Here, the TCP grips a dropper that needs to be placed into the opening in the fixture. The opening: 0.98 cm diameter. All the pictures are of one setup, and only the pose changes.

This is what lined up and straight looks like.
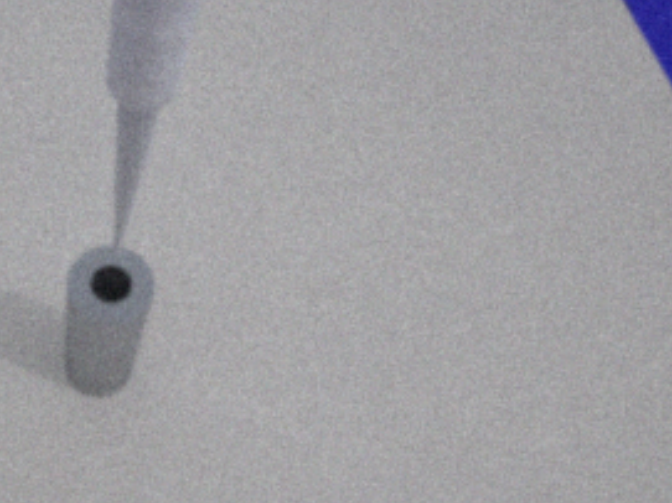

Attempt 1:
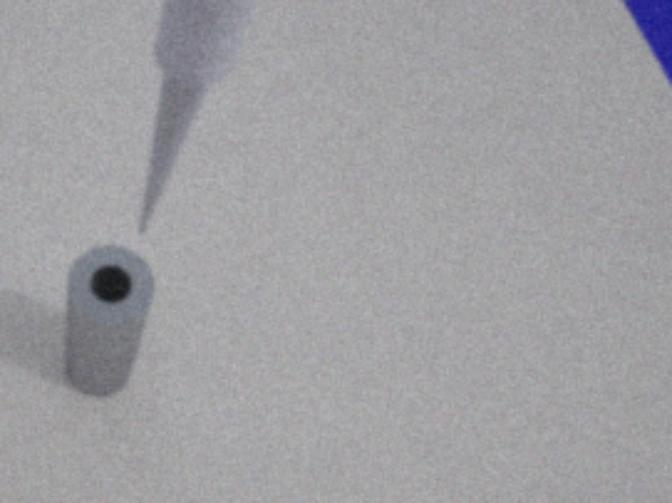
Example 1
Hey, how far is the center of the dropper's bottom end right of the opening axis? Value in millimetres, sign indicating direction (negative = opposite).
4.4
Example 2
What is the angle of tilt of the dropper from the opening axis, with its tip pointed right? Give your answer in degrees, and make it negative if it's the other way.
-2
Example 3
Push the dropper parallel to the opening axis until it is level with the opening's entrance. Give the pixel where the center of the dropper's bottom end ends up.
[130, 285]
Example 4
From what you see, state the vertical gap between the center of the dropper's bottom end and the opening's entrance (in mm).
25.0 mm

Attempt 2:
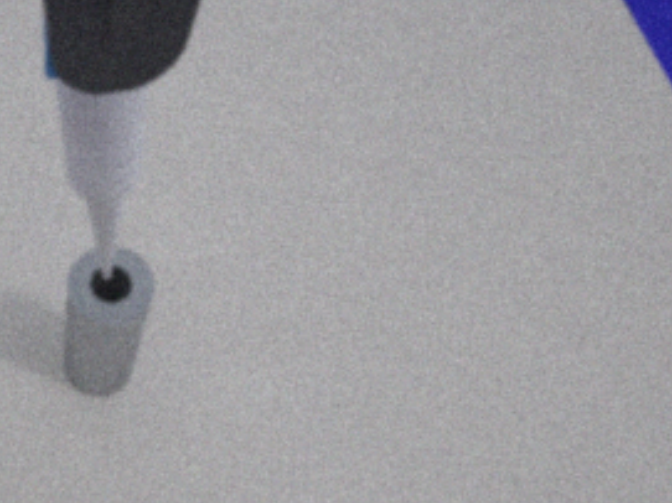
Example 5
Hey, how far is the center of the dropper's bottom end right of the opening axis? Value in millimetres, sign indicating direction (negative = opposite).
-1.3
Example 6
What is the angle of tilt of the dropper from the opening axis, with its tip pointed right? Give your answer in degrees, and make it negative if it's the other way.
3
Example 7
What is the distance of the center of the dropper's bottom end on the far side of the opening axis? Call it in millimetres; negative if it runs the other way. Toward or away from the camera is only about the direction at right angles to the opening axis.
-2.5
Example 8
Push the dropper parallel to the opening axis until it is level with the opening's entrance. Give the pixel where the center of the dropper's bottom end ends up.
[104, 292]
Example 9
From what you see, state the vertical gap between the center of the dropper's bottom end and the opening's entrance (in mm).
8.7 mm

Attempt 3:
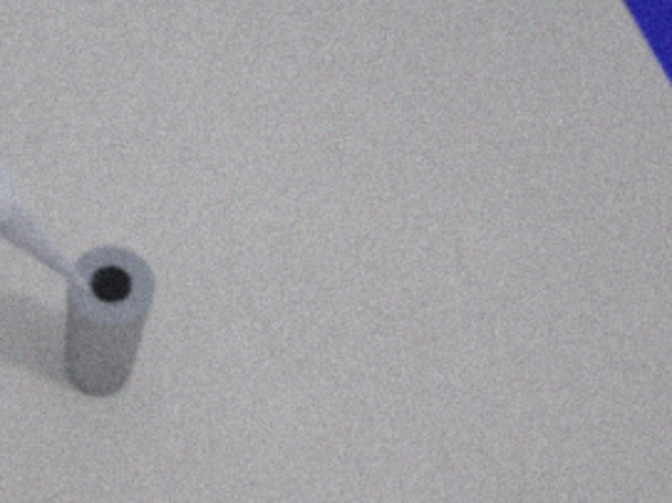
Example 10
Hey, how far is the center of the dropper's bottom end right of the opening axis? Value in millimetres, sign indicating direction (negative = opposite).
-5.3
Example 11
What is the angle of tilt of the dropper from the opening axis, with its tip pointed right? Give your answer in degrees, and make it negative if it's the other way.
18
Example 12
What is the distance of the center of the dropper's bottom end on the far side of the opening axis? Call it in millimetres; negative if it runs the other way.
-5.6
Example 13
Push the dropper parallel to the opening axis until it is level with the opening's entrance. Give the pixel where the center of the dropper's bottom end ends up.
[85, 302]
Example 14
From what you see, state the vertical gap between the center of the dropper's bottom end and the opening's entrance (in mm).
7.8 mm

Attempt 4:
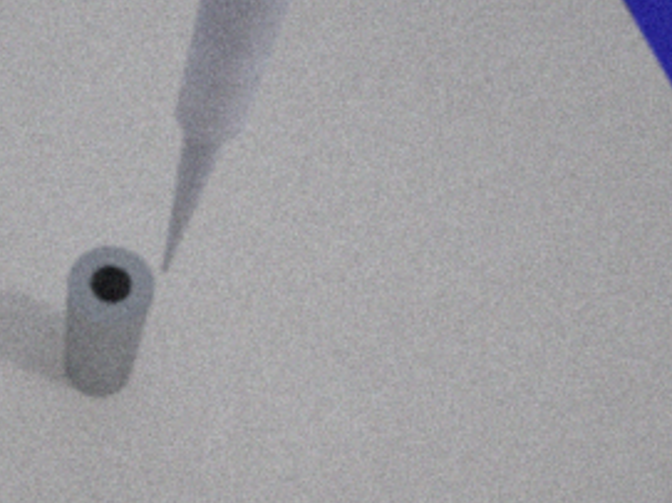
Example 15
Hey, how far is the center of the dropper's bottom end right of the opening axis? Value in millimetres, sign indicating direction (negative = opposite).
11.1
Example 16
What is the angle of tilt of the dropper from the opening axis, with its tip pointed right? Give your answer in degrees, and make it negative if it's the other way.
0
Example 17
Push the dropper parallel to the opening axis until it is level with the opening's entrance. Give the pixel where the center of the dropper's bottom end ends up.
[158, 291]
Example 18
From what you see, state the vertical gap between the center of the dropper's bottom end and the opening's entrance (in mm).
10.9 mm

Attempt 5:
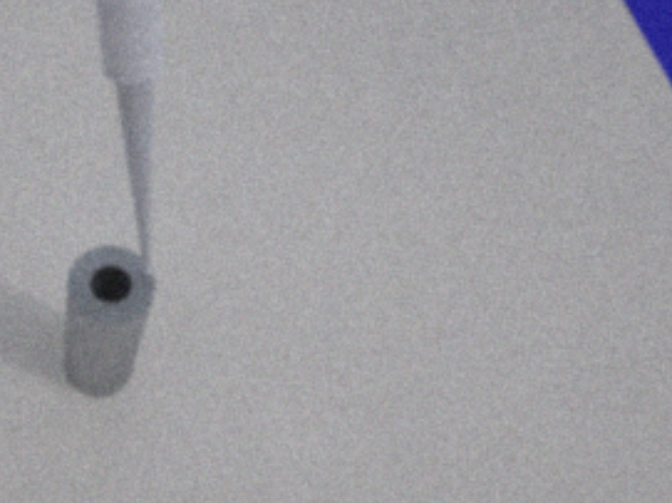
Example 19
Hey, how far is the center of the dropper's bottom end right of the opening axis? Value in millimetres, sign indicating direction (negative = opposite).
7.8
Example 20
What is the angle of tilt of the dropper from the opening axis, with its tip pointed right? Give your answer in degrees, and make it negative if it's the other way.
12
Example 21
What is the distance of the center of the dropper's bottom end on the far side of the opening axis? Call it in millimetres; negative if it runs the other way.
3.7
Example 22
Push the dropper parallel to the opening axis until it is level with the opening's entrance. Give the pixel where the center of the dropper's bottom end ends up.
[146, 277]
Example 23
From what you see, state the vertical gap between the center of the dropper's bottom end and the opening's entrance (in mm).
1.5 mm

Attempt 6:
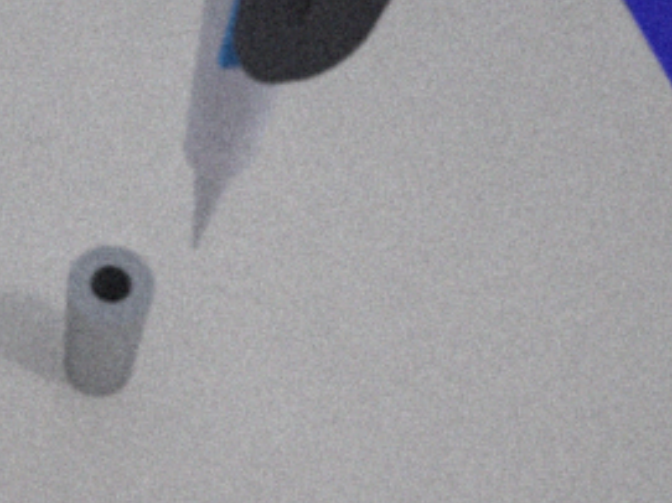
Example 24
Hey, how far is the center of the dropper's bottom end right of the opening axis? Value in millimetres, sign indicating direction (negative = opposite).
16.1
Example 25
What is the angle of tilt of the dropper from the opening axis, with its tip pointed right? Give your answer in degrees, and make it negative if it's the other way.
3
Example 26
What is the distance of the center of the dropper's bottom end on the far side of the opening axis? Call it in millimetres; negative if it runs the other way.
9.1
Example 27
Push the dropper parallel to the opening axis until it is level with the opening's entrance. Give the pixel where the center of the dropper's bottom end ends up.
[187, 267]
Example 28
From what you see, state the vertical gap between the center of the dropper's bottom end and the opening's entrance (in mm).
10.3 mm

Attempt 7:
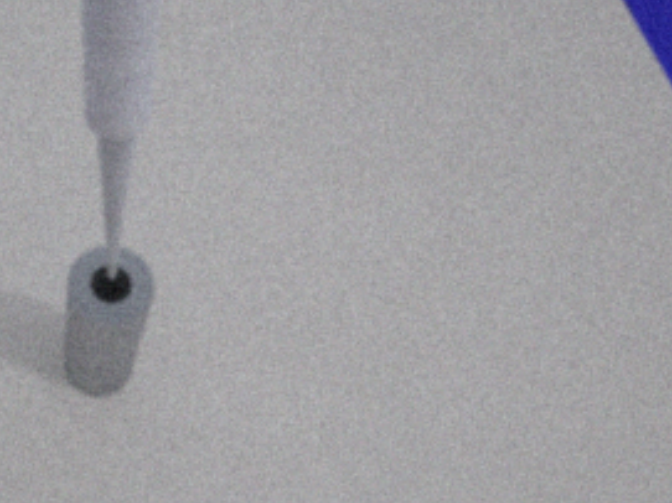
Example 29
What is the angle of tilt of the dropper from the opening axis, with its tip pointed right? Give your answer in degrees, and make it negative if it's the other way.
4
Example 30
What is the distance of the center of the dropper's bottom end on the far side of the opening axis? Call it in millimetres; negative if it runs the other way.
0.6
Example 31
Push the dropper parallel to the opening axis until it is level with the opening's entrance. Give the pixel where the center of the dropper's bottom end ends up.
[111, 281]
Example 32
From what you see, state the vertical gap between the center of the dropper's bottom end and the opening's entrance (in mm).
3.0 mm
